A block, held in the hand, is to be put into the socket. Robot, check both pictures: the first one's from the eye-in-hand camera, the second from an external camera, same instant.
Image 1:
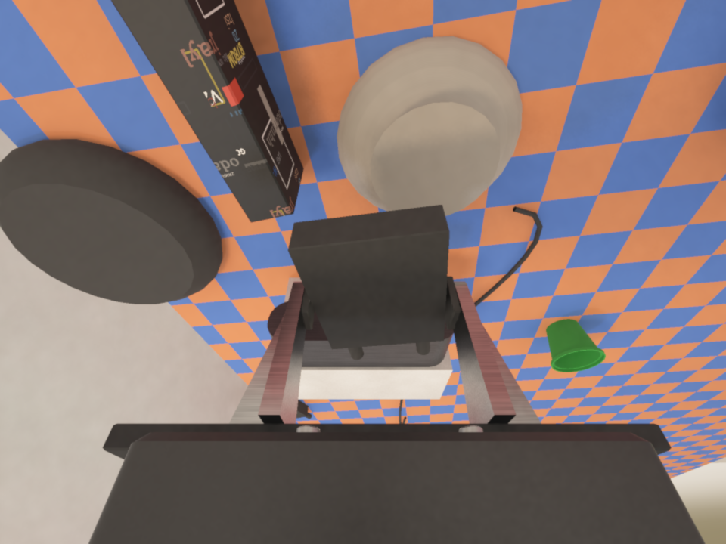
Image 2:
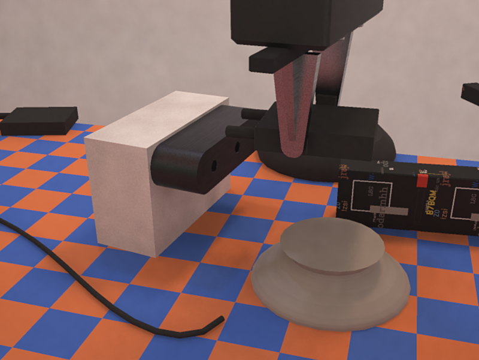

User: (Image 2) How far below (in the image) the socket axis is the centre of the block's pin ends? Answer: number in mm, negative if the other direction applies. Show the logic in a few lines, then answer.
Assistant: Leading end at [234, 121], socket at [226, 156]
Gap along the axis ≈ 5.1 mm
Pushed straight in, it lands at [225, 120]
Its miss has a component of 35.2 px toward the top of the picture
Scale that way ≈ 1.92 px/mm
Offset = 35.2 / 1.92 = 18.3 mm
Answer: -18.3
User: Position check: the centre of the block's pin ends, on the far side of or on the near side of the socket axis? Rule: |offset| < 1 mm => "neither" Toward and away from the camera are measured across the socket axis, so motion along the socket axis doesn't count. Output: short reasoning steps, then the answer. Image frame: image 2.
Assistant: Image 2: leading end at [234, 121], socket at [226, 156]
Image 1: leading end at [389, 352], socket at [386, 319]
Let g be the gap along the axis, d the offset away from image 2's camera, and s the offset downward in image 2
s ≈ -18.3 mm
In image 2 it looks 1.2 mm out along the axis: 0.91 g + 0.41 d + 0.01 s = 1.2
In image 1 it looks 2.7 mm across the axis (right is positive): -0.96 d + 0.27 s = 2.7
Solving: g = 5.1 mm, d = -8.0 mm
Answer: near side
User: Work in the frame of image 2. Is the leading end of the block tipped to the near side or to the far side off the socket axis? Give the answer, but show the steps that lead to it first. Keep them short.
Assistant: If it were straight, the block would be seen about 66° from end-on
It's seen about 74° from end-on
Its back end leans 74 - 66 = 8° to the far side, so its leading end points to the near side
Answer: near side
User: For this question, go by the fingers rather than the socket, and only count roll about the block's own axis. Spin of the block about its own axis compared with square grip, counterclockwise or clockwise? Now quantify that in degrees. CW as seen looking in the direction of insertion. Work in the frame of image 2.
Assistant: 0°
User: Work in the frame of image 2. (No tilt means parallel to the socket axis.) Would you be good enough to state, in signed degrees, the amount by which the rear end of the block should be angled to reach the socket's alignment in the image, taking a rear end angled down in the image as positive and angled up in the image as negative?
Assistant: +3°
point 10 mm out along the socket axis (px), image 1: [387, 307]
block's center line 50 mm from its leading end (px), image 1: [375, 275]
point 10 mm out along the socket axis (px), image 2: [243, 159]
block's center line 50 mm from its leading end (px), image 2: [332, 130]
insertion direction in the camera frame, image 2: [-0.91, -0.17, 0.38]
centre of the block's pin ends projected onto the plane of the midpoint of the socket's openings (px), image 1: [389, 357]
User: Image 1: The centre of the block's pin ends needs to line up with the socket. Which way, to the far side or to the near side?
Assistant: far side
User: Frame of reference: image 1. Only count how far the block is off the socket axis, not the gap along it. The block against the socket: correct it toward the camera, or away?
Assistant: away
